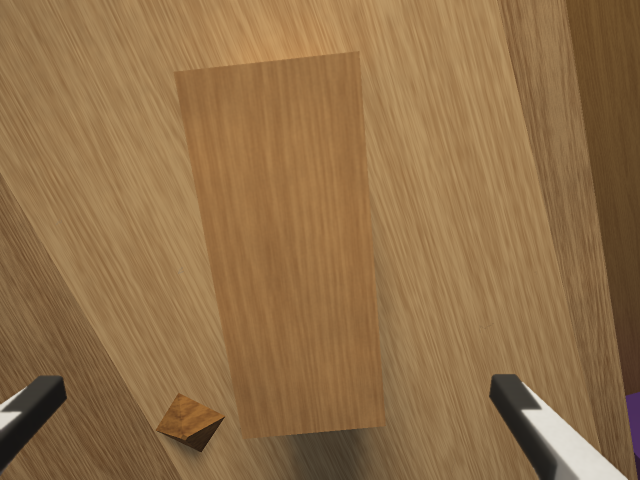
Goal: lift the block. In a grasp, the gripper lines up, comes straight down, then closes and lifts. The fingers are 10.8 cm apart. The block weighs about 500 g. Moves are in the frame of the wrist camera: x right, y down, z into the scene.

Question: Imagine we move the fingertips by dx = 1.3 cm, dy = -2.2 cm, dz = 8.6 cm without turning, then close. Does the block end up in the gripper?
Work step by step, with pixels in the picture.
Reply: Open fingertips: [209, 273] and [441, 272]
Their height above the table: 5.7 cm
Way in: clear.
The fingers overlap it by 3.1 cm from their tips.
Width at the pads: 6.3 cm
Once gripped, the pads press on it about 10° from head-on.
Weight: about 500 g
Center of mass: [298, 239], 1.2 cm horizontally from the middle of where it's gripped
The pads can hold that.
Answer: Yes

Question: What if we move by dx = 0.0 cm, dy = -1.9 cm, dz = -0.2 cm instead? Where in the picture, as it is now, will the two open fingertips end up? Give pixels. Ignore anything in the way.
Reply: [62, 311] and [492, 310]

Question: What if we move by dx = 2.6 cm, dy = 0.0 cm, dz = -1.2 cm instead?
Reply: [149, 405] and [626, 404]

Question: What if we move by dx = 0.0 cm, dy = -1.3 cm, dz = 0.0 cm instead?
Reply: [66, 334] and [489, 332]

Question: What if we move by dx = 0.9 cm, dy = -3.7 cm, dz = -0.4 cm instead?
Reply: [92, 242] and [533, 242]

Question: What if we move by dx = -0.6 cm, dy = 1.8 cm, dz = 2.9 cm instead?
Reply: [103, 408] and [434, 407]
